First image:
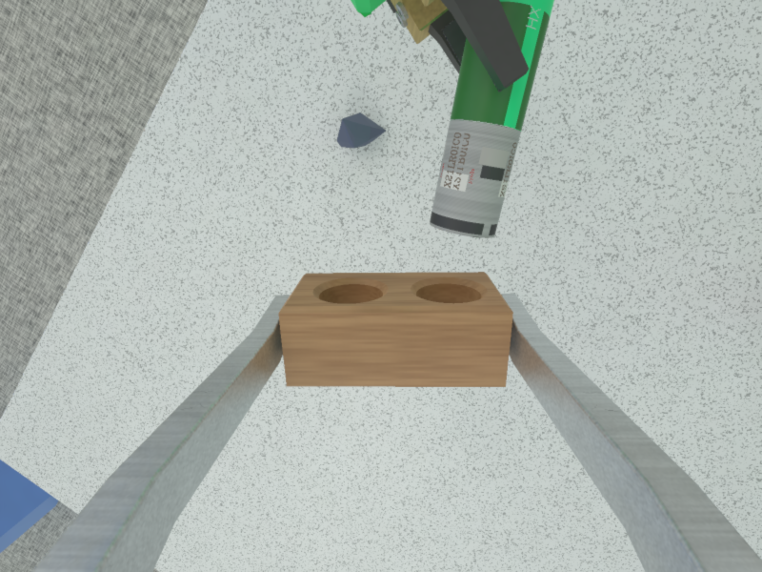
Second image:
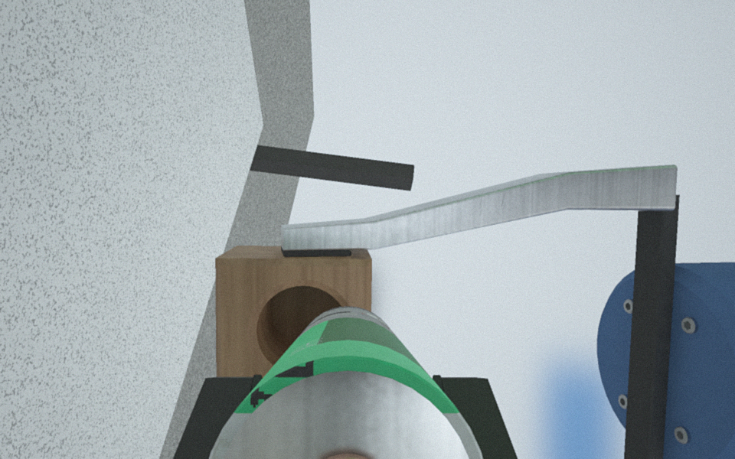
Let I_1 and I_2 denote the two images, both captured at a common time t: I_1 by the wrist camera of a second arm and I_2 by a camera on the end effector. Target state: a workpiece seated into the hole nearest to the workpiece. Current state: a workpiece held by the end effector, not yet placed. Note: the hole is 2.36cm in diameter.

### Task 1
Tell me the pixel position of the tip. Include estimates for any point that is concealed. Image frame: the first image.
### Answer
x=461, y=230

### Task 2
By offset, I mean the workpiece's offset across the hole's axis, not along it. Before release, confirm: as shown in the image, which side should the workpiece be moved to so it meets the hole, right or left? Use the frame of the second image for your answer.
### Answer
Left

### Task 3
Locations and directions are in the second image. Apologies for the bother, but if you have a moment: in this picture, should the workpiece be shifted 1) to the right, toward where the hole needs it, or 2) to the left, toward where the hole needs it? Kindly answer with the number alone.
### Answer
2

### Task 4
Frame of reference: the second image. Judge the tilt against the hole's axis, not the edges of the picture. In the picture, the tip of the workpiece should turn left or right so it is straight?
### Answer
left

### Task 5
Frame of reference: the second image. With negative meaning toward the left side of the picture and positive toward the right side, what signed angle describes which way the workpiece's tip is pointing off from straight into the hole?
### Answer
+2°

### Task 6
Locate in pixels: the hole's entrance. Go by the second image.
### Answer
x=302, y=333

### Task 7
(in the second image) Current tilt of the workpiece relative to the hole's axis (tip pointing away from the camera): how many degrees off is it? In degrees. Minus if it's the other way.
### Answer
+10

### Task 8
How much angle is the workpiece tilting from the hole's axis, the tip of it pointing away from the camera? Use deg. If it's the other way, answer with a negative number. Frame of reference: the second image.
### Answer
+10

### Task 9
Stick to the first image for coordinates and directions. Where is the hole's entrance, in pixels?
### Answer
x=448, y=289

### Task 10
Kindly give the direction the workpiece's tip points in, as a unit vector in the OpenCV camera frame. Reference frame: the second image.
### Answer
[-0.03, 0.10, 0.99]

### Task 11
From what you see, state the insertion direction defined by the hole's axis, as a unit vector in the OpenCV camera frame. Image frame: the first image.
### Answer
[0.02, 0.94, 0.34]

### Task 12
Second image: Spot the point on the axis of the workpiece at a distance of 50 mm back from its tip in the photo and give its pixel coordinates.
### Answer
x=347, y=425

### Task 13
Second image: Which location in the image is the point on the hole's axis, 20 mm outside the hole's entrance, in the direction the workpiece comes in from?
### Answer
x=296, y=359

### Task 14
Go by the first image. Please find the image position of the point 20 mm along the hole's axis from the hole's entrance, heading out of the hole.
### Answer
x=450, y=235

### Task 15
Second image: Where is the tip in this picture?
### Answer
x=348, y=357

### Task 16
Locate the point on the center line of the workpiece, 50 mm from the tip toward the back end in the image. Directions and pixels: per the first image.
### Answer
x=500, y=56

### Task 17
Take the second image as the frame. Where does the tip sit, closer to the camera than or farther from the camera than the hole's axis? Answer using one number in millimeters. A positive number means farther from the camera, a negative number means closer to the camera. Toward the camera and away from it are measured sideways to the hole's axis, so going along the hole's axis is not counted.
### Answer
-3

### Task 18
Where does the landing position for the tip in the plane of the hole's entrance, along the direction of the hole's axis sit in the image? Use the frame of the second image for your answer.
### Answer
x=345, y=326

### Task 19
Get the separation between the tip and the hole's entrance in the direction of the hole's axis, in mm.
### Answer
24 mm

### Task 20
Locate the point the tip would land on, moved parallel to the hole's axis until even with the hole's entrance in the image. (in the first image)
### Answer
x=457, y=300
